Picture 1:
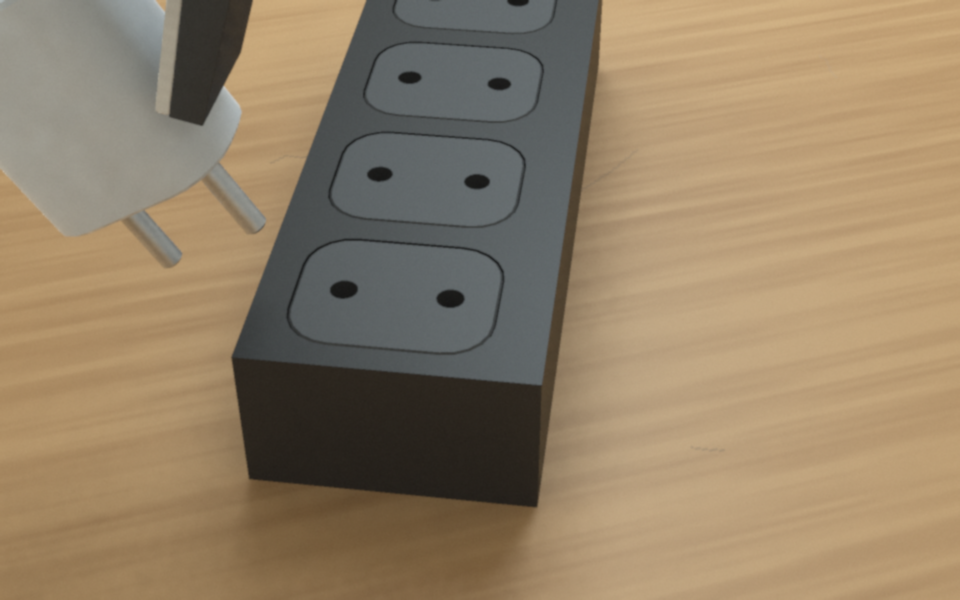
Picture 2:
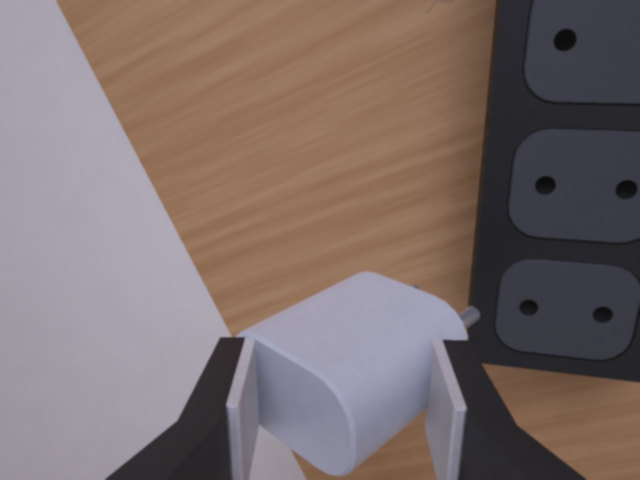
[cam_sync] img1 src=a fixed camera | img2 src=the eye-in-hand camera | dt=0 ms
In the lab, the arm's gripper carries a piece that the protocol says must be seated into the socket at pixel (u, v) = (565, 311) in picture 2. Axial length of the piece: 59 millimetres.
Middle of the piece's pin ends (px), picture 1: (215, 244)
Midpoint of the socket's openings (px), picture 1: (397, 294)
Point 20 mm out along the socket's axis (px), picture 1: (392, 202)
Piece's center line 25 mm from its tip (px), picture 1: (125, 141)
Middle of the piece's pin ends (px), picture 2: (443, 301)
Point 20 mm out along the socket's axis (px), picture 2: (577, 349)
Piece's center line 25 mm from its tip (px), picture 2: (386, 337)
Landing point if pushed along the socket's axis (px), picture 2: (443, 292)
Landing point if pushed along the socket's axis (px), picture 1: (218, 270)
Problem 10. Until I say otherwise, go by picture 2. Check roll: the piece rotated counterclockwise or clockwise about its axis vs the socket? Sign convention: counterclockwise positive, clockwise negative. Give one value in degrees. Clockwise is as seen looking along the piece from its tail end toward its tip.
-1
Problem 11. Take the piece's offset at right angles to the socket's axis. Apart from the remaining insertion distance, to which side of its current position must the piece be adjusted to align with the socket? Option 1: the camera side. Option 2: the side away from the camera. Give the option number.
2
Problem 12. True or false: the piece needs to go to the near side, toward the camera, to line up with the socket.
False
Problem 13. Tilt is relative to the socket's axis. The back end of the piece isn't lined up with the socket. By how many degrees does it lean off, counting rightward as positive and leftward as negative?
-30°
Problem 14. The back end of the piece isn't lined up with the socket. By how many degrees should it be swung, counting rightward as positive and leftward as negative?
+30°
